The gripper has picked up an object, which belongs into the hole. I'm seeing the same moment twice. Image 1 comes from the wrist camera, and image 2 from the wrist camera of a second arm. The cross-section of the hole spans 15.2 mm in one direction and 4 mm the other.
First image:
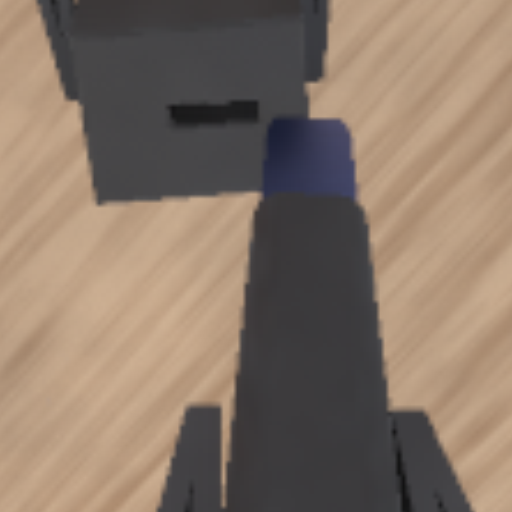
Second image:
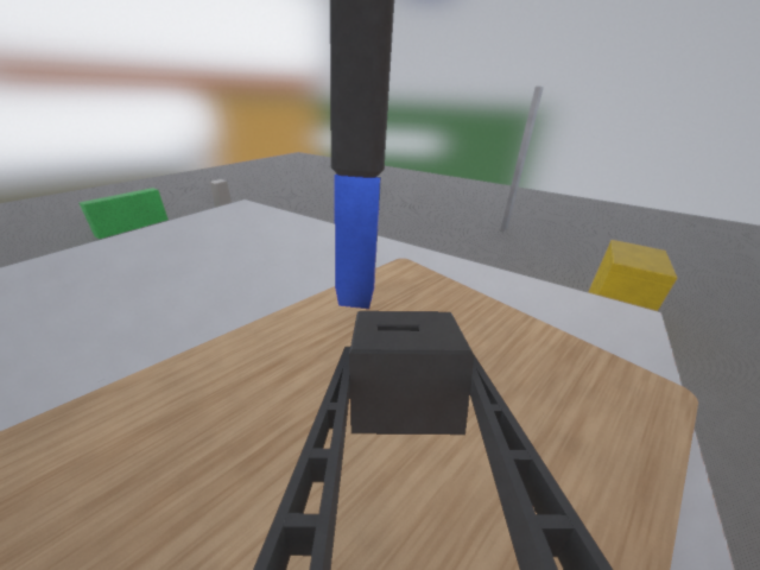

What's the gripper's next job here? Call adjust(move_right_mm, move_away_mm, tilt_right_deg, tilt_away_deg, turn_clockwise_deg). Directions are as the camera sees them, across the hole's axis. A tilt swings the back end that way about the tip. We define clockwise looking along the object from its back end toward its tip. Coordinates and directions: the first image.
adjust(-16.0, 1.9, 3, 8, -7)
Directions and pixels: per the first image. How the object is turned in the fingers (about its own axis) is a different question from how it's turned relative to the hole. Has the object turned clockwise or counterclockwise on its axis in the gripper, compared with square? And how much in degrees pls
0°
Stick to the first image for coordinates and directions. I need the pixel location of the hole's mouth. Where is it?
(214, 114)
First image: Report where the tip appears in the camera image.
(308, 121)
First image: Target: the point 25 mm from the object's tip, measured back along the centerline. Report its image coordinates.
(308, 174)
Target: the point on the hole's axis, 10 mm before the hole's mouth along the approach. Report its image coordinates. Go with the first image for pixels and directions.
(214, 140)
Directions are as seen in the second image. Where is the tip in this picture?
(354, 306)
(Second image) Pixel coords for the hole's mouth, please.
(398, 327)
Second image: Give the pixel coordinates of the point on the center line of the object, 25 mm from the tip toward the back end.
(356, 239)
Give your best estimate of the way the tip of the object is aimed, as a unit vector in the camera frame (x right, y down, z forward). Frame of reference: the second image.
[-0.06, 0.91, 0.42]
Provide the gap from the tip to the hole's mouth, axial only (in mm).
9
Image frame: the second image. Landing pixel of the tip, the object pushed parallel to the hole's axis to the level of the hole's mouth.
(354, 329)
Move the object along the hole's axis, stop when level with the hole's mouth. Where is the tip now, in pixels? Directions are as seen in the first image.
(305, 99)
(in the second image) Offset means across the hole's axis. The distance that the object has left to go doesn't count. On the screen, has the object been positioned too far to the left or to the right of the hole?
It has been positioned too far to the left.
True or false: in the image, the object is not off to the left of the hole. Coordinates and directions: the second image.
False
